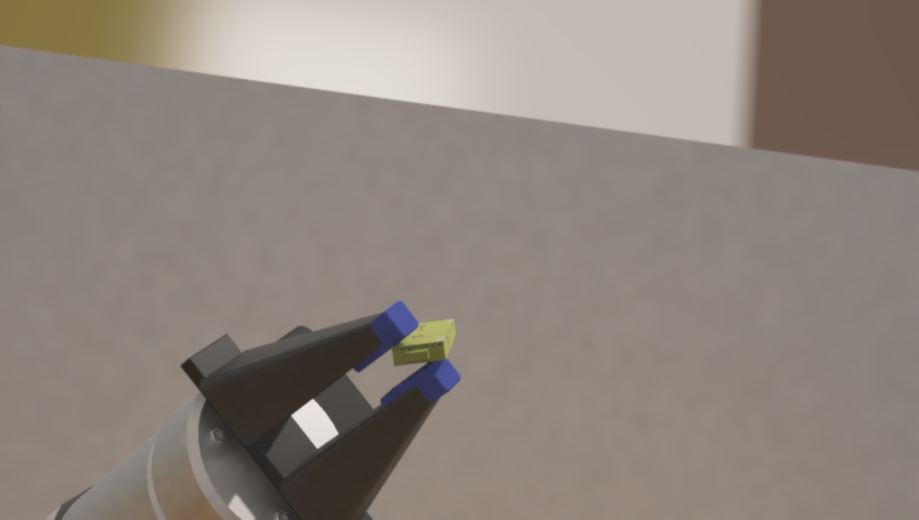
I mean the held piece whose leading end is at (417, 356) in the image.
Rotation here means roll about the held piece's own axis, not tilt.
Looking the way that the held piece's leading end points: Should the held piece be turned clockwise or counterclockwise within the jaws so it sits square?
Clockwise

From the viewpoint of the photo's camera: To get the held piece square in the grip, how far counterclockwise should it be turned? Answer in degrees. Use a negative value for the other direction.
+30
